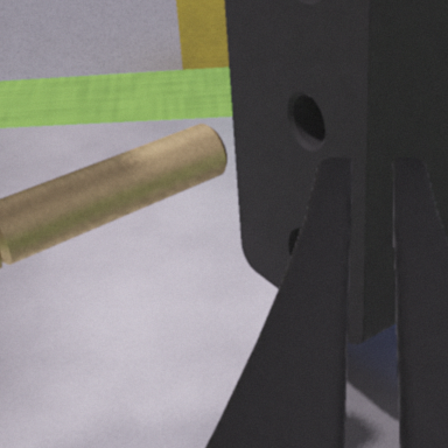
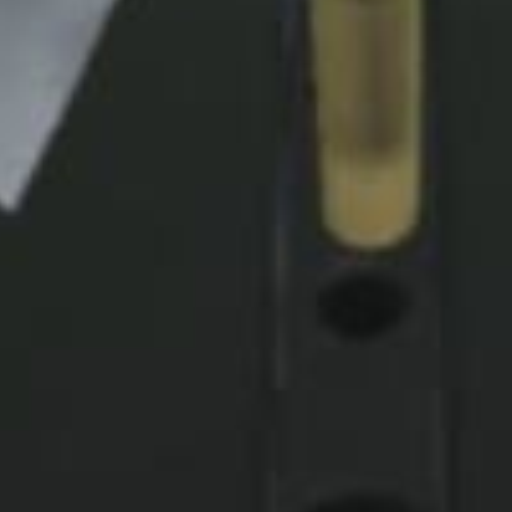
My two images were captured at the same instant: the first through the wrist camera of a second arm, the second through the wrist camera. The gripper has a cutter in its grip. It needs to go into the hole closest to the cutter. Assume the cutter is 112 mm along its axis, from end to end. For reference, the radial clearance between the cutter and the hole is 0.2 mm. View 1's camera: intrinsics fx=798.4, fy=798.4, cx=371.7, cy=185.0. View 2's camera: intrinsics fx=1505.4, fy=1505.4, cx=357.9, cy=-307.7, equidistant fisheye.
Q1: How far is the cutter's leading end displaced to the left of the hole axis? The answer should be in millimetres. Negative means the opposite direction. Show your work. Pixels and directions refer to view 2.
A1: Leading end at (370, 214), hole at (360, 298)
Gap along the axis ≈ 24.6 mm
Pushed straight in, it lands at (370, 298)
Its miss has a component of 9.6 px to the right
Scale that way ≈ 6.78 px/mm
Offset = 9.6 / 6.78 = 1.4 mm
Answer: -1.4
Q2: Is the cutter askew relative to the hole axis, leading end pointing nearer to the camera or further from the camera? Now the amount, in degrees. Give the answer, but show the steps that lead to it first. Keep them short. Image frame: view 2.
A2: If it were straight, the cutter would be seen about 31° from end-on
It's seen about 35° from end-on
Its rear end leans 35 - 31 = 4° further from the camera, so its leading end points nearer to the camera
Answer: 4° nearer
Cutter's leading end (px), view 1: (215, 147)
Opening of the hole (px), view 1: (305, 121)
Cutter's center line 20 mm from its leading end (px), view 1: (134, 180)
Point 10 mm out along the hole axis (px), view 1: (272, 132)
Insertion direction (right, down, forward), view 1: [0.74, -0.31, 0.60]
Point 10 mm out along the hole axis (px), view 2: (360, 266)
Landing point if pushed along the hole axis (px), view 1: (302, 119)
